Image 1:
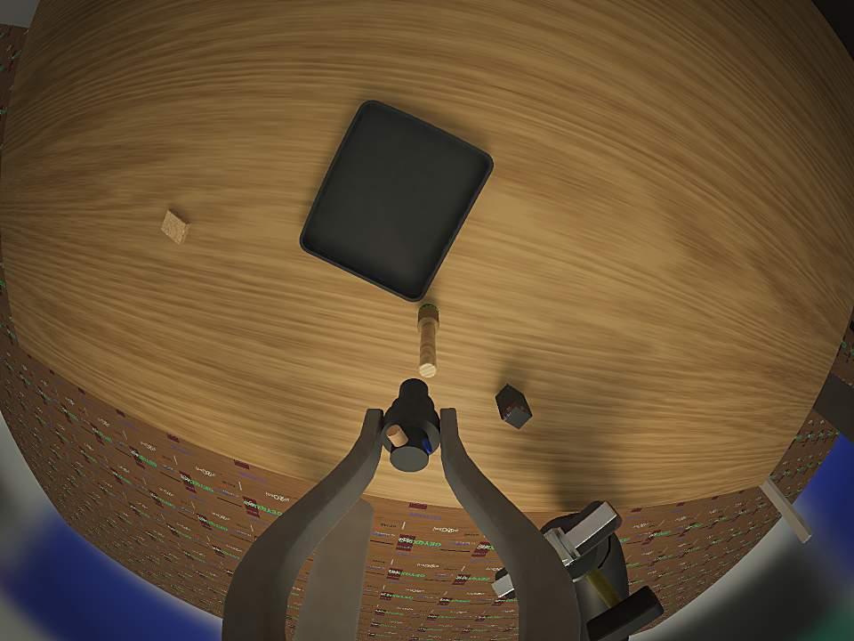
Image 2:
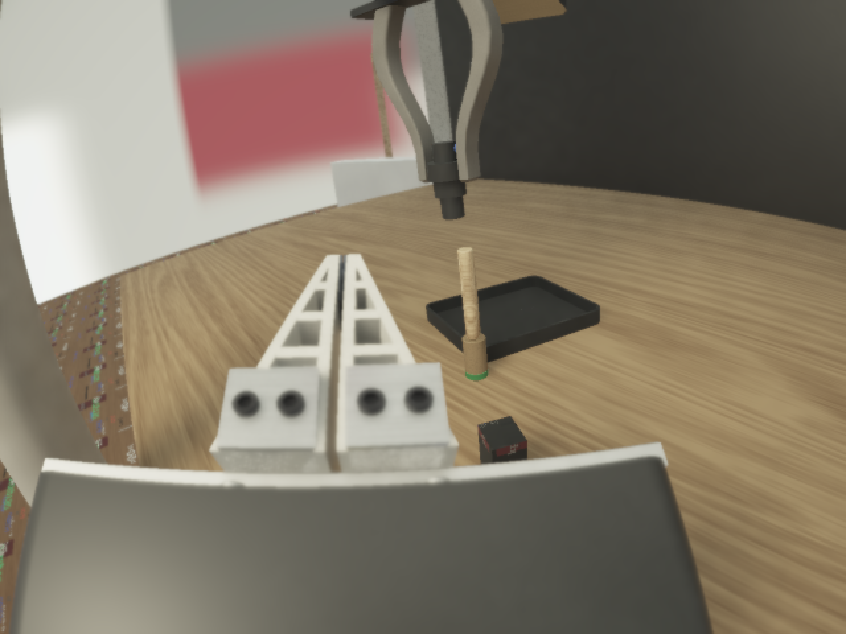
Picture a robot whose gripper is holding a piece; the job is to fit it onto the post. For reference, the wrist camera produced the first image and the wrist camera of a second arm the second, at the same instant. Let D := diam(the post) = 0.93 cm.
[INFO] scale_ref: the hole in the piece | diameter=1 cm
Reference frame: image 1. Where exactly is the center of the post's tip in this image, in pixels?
(427, 370)
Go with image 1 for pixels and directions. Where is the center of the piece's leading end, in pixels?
(414, 390)
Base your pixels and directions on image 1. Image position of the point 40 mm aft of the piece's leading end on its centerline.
(409, 451)
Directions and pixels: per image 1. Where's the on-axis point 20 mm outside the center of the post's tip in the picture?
(427, 391)
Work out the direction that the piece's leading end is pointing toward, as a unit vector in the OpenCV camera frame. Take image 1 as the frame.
[0.01, -0.39, 0.92]
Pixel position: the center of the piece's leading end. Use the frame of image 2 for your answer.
(453, 216)
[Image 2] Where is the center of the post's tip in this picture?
(465, 249)
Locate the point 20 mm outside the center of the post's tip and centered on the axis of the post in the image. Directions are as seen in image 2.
(461, 216)
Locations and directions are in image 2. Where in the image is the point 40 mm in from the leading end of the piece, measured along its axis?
(444, 149)
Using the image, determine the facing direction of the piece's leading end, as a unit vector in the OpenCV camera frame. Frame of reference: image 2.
[0.15, 0.89, 0.43]
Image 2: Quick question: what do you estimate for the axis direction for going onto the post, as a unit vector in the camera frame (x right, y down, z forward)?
[0.13, 0.90, 0.41]
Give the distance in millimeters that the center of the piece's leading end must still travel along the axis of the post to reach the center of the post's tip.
19.3 mm
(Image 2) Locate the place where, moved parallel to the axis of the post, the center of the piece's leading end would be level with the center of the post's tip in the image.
(457, 248)
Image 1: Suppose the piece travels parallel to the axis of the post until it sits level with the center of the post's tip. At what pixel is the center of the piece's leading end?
(415, 369)
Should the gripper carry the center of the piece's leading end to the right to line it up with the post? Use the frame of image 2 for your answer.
Yes
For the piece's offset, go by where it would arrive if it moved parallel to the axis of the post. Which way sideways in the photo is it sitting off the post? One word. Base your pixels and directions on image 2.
left
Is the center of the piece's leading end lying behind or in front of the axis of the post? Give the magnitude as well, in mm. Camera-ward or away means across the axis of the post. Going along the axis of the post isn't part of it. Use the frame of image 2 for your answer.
Behind, 4.1 mm
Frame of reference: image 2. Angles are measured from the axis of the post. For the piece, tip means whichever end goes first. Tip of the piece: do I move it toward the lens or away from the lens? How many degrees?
Toward the lens, 1.7°
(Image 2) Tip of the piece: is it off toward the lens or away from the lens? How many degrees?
Away from the lens, 1.7°
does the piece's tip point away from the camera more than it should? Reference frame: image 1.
no
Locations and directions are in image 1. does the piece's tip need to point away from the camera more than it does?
yes
